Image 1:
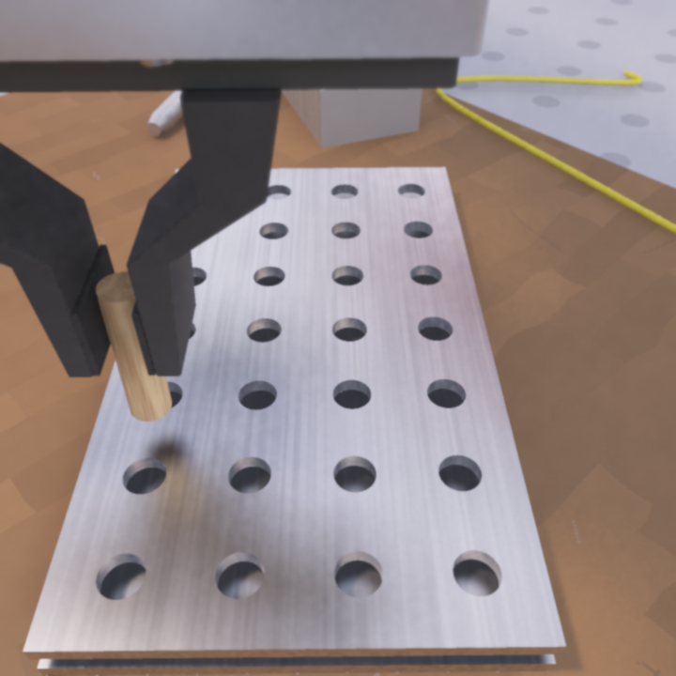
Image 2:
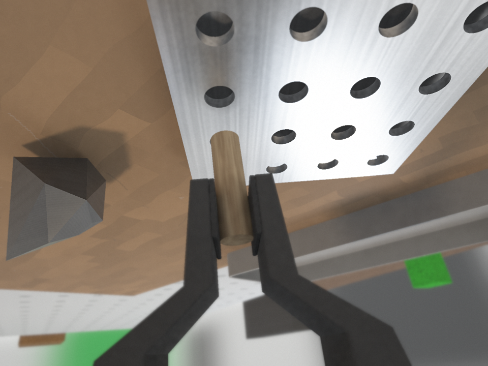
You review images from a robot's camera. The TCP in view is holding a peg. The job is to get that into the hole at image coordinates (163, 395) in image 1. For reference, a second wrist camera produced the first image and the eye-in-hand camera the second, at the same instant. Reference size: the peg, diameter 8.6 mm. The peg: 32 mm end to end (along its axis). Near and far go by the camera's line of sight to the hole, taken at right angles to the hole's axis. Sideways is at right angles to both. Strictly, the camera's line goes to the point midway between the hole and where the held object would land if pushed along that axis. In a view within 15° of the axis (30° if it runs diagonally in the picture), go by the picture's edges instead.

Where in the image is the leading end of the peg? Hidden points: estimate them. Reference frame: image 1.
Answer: (150, 405)
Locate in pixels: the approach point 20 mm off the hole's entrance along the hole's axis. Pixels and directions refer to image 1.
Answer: (145, 332)
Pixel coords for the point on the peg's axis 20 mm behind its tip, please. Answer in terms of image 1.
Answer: (133, 335)
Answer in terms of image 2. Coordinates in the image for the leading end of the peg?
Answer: (224, 139)
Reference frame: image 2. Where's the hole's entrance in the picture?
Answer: (219, 97)
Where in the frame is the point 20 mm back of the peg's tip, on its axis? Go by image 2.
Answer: (232, 198)
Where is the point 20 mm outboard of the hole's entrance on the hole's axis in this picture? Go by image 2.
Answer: (224, 155)
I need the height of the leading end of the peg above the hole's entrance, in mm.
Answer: 8.0
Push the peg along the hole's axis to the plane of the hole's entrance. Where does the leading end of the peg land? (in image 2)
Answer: (222, 118)
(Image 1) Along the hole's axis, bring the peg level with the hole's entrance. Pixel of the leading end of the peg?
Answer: (158, 429)
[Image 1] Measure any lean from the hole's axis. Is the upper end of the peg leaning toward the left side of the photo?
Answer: No
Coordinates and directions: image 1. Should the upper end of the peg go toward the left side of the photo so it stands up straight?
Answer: Yes
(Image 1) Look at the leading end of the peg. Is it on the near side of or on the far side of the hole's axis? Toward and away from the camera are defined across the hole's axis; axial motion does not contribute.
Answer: Near side
